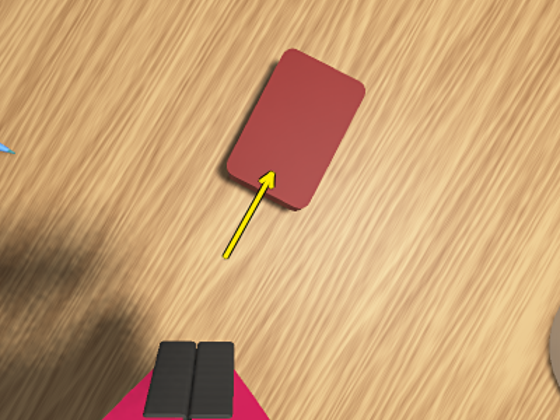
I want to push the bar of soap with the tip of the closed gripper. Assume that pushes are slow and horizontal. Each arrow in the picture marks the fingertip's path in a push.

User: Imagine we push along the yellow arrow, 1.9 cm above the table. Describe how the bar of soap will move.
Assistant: It slides along with almost no turn.
